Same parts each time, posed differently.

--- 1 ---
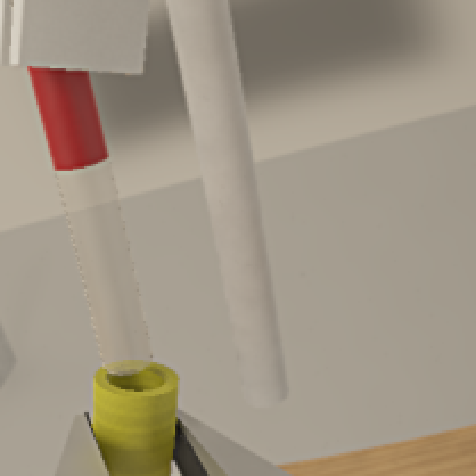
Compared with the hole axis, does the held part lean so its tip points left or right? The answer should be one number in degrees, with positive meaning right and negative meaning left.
13
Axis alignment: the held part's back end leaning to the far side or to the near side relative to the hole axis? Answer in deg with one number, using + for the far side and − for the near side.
-5

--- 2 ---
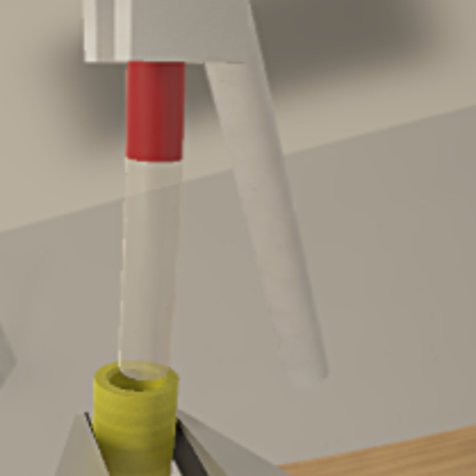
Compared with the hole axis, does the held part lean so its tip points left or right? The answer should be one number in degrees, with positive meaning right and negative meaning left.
-1
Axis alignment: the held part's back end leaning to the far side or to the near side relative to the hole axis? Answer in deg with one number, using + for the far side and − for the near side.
-2

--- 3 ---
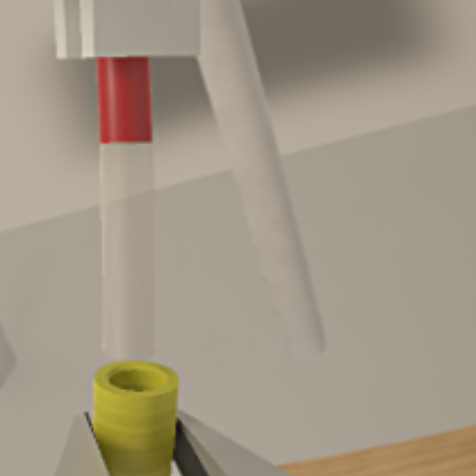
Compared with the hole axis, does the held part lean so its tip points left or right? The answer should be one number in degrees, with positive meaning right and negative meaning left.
2
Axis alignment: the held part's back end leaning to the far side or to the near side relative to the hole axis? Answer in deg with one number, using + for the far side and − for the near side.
9
